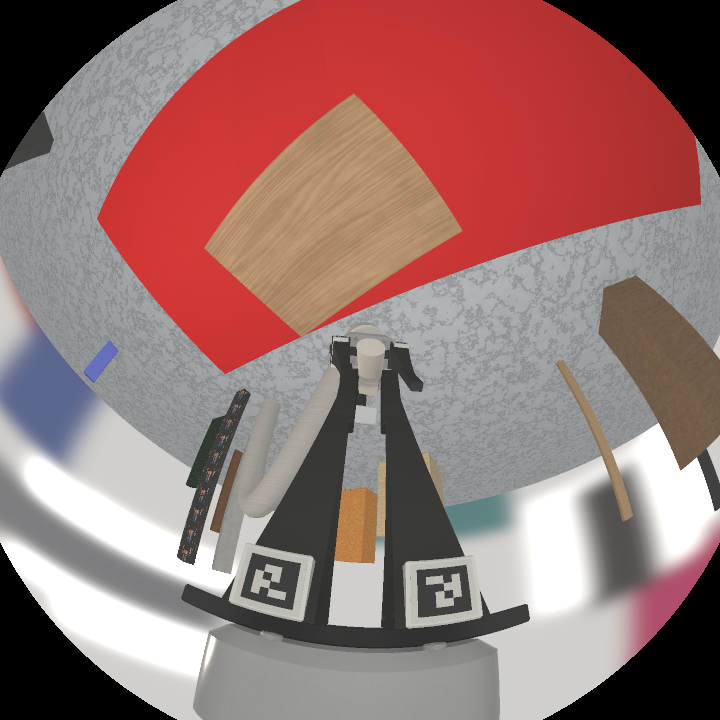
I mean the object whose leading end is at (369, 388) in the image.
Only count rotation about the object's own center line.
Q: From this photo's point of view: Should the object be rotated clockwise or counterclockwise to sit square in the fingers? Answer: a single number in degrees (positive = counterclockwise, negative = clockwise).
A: +8
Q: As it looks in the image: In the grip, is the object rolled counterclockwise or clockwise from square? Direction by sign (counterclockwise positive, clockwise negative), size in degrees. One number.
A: -8
